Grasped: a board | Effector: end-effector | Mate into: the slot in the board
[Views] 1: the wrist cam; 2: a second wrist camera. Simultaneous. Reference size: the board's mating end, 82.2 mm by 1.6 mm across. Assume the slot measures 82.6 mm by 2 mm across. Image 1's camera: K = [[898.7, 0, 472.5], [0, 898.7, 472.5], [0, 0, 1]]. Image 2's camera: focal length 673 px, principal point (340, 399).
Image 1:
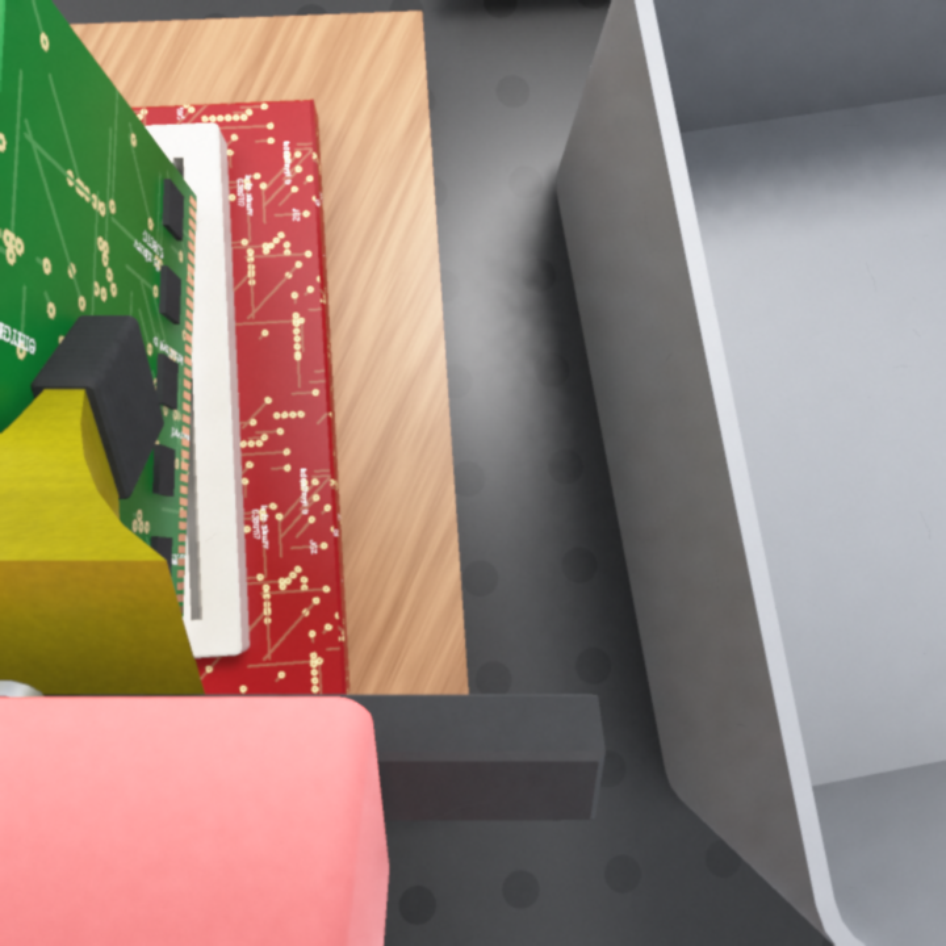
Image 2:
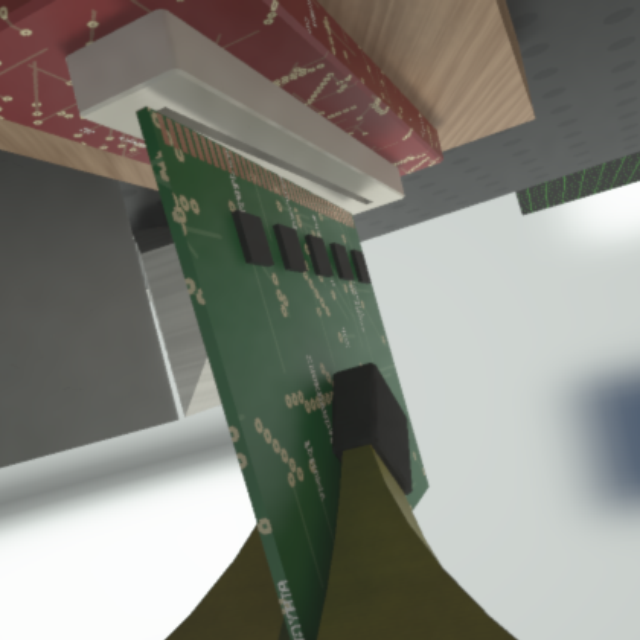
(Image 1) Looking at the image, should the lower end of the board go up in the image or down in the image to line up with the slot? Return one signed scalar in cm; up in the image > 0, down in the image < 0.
0.83
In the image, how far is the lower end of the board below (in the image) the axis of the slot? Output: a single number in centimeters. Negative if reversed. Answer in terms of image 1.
0.83
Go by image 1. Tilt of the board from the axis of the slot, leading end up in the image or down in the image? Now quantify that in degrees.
0 degrees
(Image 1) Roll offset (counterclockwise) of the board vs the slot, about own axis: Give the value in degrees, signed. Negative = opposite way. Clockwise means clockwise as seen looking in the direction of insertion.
-4
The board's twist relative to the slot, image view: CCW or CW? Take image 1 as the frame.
CW
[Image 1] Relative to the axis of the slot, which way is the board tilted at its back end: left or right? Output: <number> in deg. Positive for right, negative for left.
-3
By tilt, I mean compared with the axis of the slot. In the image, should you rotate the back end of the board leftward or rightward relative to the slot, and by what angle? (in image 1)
Rightward, 3°
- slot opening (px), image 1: (187, 382)
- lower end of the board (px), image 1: (185, 427)
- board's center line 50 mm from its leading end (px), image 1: (48, 361)
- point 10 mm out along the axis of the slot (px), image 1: (170, 370)
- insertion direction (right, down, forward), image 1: [-0.04, 0.10, 0.99]
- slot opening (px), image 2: (297, 171)
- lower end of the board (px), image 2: (280, 178)
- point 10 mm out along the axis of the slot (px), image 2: (310, 226)
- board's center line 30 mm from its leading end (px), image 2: (329, 350)
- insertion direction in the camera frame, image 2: [-0.23, -0.97, -0.05]
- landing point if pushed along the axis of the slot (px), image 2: (276, 162)
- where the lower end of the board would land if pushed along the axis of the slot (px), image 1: (189, 429)
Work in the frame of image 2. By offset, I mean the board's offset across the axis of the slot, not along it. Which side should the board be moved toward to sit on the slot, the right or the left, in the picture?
right
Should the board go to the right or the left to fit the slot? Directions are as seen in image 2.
It should go to the right.
